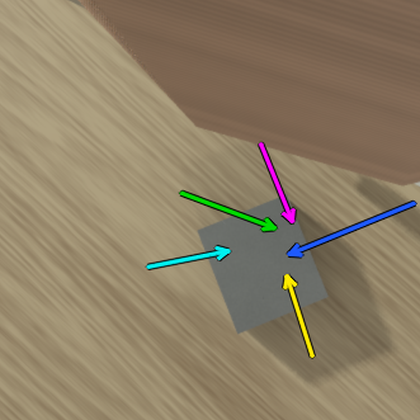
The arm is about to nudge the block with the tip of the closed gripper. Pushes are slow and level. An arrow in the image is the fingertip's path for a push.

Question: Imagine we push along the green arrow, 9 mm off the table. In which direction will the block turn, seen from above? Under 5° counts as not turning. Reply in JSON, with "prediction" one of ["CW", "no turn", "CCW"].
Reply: {"prediction": "CW"}
